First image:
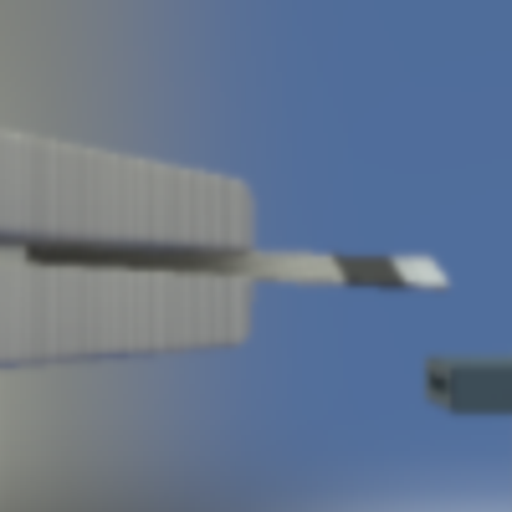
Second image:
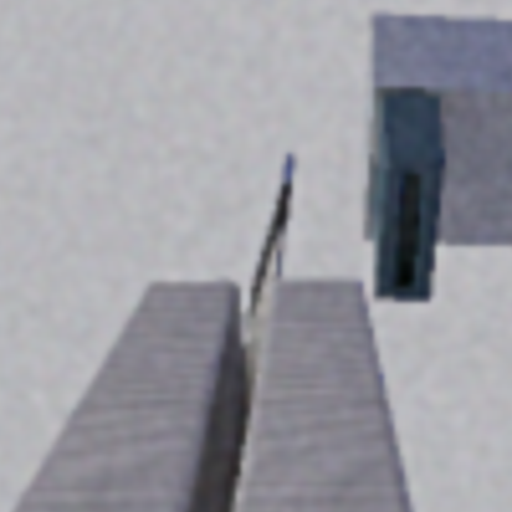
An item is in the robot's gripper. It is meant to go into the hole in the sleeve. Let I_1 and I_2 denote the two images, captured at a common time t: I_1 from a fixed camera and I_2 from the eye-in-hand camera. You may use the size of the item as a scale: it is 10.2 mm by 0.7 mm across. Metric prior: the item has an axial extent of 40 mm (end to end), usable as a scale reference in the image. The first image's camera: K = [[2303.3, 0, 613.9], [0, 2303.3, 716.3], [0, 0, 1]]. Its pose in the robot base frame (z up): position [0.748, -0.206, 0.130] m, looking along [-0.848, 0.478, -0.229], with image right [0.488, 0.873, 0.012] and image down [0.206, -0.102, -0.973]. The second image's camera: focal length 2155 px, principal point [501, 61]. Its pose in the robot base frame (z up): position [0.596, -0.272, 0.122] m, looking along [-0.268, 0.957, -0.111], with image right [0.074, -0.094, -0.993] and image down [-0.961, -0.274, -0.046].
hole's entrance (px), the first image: [437, 384]
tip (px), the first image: [438, 274]
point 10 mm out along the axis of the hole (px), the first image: [338, 385]
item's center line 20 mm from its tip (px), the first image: [234, 265]
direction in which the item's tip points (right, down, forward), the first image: [0.96, -0.01, 0.27]
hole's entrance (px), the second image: [409, 232]
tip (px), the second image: [275, 206]
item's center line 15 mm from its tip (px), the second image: [262, 318]
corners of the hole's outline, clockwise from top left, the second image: [405, 175], [423, 176], [413, 288], [395, 287]
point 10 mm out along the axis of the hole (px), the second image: [414, 306]
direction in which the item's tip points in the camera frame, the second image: [-0.03, -0.49, 0.87]
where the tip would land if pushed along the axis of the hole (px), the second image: [275, 205]
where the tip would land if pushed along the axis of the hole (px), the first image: [440, 274]
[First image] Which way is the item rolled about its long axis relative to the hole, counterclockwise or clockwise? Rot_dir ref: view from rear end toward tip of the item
clockwise
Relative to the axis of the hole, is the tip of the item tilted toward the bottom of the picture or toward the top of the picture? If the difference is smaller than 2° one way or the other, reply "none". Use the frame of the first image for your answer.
down
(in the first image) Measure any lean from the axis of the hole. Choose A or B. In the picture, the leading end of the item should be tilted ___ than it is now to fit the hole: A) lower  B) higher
B
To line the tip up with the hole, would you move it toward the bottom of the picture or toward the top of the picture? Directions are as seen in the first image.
down
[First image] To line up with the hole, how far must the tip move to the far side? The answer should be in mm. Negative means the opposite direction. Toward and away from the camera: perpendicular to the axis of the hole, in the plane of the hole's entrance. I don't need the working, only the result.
3
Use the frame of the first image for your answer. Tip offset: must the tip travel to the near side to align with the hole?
no
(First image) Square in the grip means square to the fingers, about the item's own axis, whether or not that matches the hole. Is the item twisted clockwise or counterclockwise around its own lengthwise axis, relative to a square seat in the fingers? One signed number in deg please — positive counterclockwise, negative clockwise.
-17
